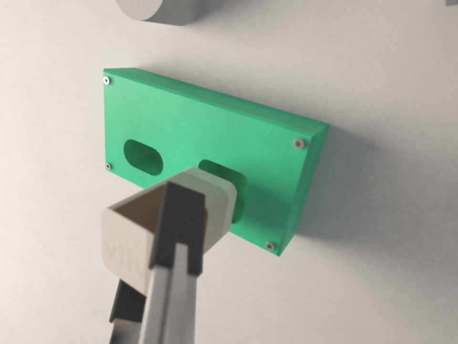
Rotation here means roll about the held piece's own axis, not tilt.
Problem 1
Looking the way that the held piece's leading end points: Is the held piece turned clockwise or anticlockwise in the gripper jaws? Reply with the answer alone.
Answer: anticlockwise
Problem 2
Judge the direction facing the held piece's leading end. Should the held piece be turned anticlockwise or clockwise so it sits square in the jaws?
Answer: anticlockwise
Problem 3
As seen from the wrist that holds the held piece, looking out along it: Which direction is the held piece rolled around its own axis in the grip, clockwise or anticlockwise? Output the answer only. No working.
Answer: anticlockwise
